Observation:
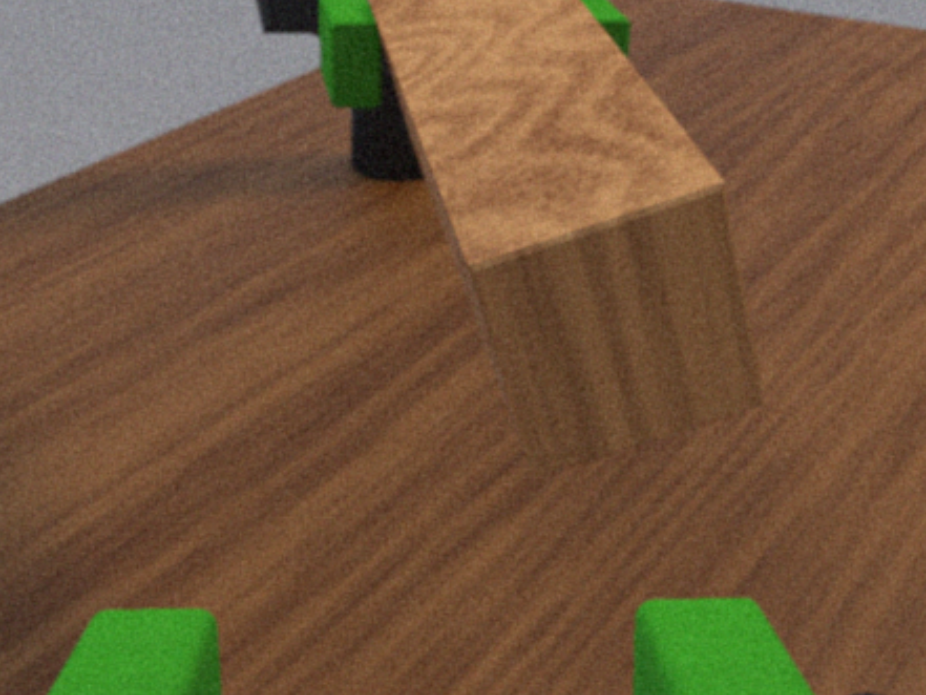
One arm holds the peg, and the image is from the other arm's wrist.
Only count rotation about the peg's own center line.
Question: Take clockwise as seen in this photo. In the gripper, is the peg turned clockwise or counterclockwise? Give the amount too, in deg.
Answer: 18° counterclockwise
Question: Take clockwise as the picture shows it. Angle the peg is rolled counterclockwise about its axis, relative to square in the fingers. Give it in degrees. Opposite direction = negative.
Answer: +18
